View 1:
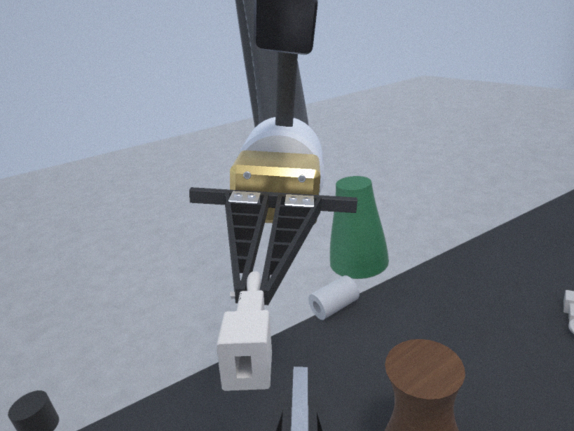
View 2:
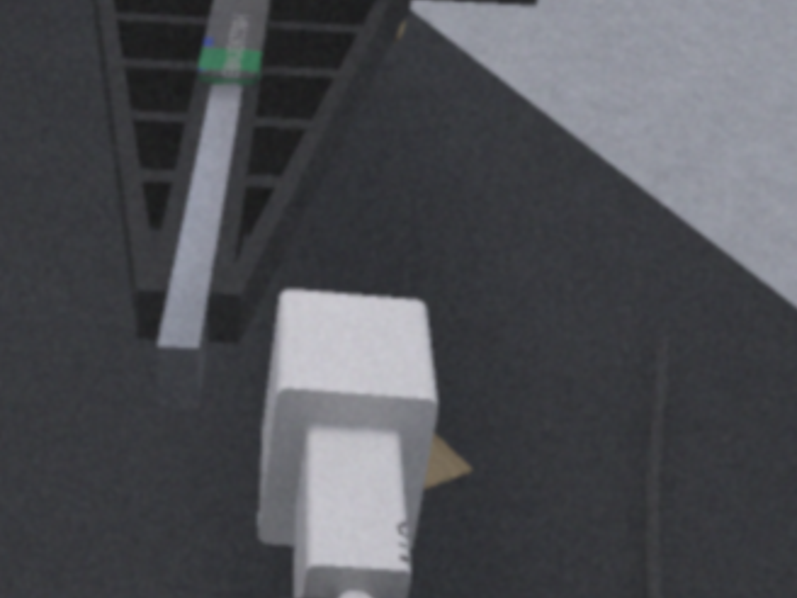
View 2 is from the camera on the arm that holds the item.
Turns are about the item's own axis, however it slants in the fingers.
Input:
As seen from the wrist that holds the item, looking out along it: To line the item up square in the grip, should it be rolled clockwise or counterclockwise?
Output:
Counterclockwise
